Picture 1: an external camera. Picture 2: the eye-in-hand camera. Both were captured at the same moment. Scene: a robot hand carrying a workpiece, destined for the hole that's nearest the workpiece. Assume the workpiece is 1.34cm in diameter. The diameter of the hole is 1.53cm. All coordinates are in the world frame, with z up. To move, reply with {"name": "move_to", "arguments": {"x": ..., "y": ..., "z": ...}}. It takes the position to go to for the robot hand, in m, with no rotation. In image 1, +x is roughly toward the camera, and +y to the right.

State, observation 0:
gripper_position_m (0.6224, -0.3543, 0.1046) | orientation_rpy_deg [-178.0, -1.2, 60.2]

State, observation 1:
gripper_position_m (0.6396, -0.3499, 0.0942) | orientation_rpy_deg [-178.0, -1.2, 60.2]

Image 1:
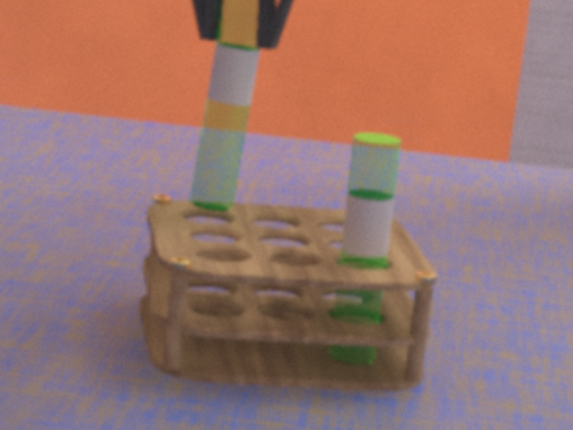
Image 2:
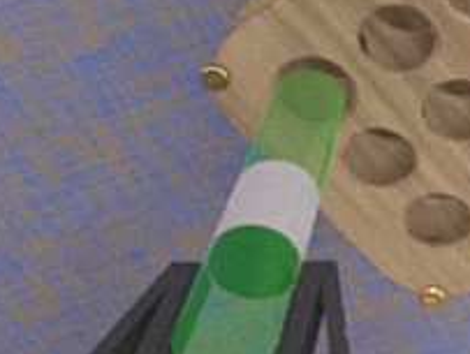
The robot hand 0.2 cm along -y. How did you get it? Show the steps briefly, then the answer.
Now at (0.6396, -0.3499, 0.0942)
Move by (0.0000, -0.0020, 0.0000)
x: 0.6396 + 0.0000 = 0.6396
y: -0.3499 - 0.0020 = -0.3519
z: 0.0942 + 0.0000 = 0.0942
=> {"name": "move_to", "arguments": {"x": 0.6396, "y": -0.3519, "z": 0.0942}}
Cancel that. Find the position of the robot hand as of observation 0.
(0.6224, -0.3543, 0.1046)
